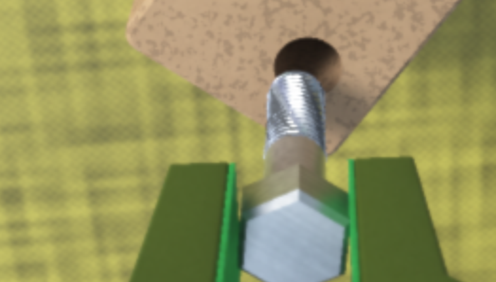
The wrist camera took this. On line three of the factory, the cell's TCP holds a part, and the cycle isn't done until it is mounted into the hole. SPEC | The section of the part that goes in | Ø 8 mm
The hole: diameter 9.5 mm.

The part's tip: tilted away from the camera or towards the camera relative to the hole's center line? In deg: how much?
away, 2°

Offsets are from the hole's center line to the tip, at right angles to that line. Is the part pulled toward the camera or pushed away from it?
pushed
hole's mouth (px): (308, 67)
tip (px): (296, 95)
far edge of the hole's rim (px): (307, 98)
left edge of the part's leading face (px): (268, 94)
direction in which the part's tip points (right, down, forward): [-0.03, -0.40, 0.92]
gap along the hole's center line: 1.7 mm
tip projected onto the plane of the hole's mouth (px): (296, 89)
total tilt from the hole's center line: 2°
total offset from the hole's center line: 3.7 mm
